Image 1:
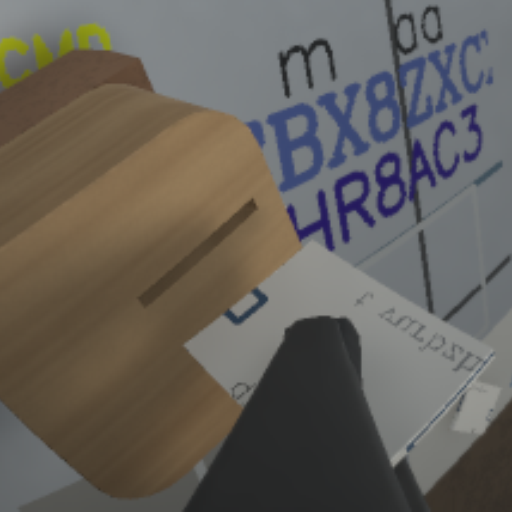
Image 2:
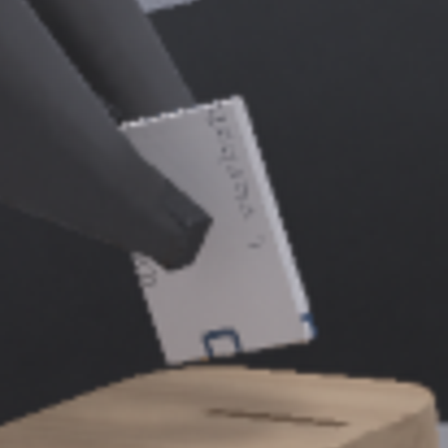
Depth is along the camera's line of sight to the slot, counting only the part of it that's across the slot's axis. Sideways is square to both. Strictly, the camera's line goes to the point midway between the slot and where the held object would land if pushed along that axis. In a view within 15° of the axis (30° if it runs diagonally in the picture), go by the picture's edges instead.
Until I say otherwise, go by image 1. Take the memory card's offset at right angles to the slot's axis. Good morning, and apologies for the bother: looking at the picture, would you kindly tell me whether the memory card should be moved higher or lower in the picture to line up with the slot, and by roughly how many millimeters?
Higher, by 2.3 mm
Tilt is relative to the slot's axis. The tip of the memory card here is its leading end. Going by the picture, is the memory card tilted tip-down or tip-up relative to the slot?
tip-up
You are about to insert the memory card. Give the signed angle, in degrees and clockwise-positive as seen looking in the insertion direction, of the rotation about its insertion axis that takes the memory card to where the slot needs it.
+4.3°
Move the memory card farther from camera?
No
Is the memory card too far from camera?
Yes
